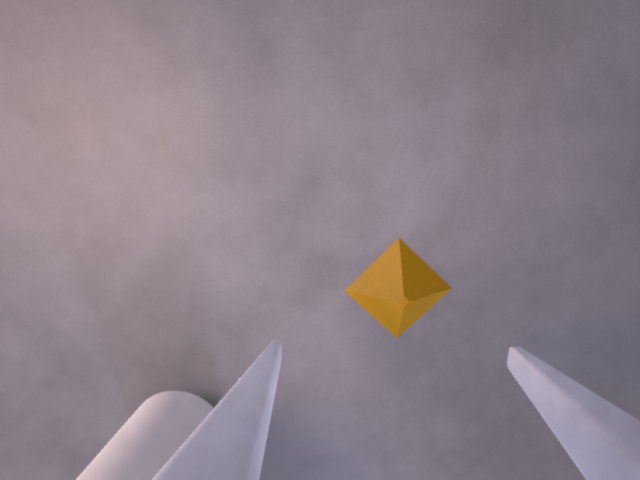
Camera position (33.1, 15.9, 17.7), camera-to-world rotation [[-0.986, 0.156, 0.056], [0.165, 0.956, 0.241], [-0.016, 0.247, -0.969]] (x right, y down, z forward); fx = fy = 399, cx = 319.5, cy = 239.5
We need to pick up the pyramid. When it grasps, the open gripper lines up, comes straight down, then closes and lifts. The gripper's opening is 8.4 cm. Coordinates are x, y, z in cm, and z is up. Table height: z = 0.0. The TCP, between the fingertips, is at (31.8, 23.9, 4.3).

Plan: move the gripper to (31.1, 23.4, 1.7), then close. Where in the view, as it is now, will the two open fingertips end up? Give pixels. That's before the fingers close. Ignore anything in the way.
(300, 304) and (495, 309)

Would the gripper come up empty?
Yes
